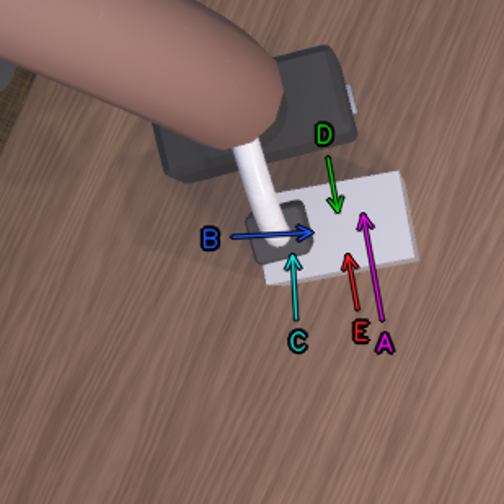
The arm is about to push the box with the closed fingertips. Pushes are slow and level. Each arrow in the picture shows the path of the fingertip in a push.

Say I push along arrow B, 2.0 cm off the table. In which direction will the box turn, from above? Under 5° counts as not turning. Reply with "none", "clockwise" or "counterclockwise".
none
